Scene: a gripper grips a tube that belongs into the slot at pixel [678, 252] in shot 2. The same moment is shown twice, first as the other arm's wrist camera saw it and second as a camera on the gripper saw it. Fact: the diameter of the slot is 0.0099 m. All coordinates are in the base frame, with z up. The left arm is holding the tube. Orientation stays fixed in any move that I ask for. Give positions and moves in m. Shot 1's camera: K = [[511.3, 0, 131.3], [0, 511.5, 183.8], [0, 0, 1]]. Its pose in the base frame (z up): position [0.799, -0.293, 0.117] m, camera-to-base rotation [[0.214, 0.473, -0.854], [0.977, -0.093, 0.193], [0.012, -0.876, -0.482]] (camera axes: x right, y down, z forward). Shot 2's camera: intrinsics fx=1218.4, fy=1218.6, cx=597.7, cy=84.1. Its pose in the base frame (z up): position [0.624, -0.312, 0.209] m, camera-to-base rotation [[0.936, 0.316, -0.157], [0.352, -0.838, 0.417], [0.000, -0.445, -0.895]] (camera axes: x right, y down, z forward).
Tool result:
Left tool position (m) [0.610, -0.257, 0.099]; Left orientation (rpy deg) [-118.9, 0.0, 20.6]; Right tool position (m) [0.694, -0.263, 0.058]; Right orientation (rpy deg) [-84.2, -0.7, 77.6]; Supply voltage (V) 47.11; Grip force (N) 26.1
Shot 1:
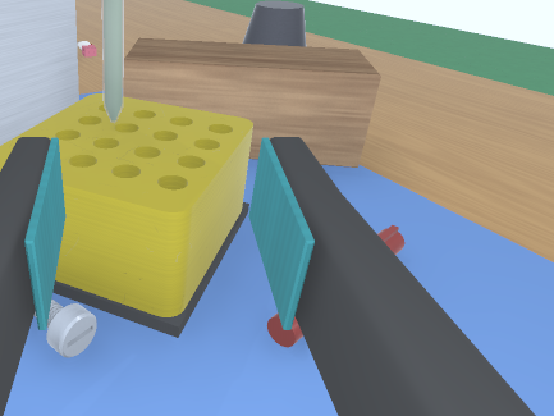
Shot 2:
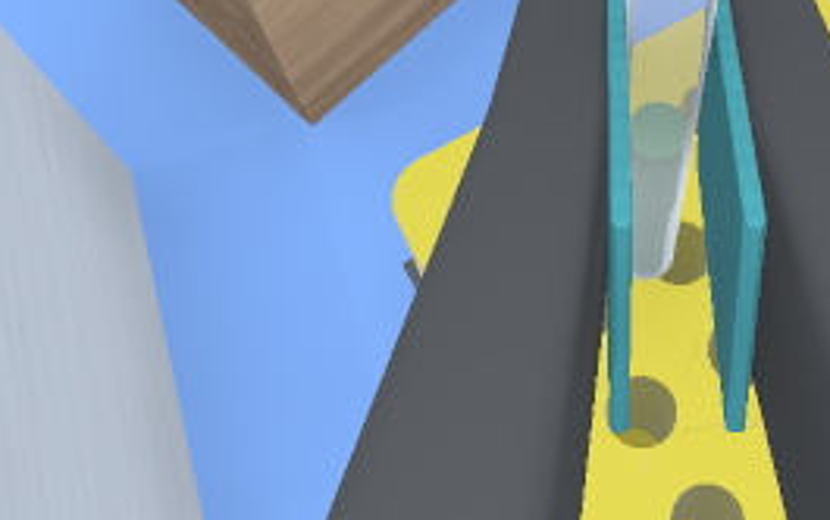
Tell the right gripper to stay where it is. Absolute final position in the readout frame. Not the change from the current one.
[0.694, -0.263, 0.058]
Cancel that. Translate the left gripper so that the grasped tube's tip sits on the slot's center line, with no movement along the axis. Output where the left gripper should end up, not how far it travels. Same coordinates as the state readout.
[0.614, -0.253, 0.099]
